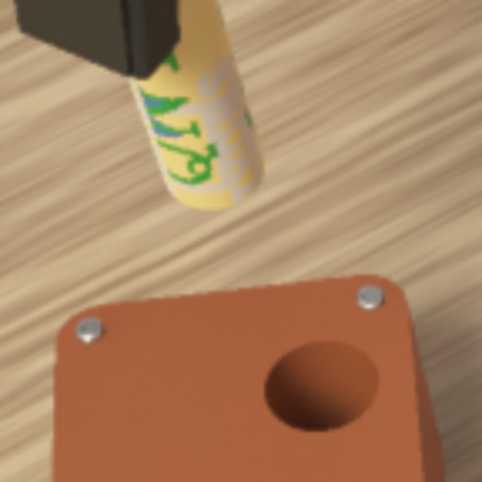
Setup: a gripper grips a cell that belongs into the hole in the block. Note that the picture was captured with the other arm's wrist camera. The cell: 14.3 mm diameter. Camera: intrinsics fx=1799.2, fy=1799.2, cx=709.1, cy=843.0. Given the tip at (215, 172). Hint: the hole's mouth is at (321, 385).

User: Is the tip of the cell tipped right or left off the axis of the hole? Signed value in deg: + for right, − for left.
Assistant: -1

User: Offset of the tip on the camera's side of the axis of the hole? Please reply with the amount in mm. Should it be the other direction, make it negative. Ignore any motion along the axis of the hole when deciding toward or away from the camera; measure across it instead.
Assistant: -23.5
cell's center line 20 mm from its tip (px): (180, 63)
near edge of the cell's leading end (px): (227, 209)
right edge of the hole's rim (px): (377, 369)
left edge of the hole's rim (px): (265, 401)

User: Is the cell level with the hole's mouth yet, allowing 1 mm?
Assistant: no
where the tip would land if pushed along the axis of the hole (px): (252, 280)
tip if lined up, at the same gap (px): (288, 281)
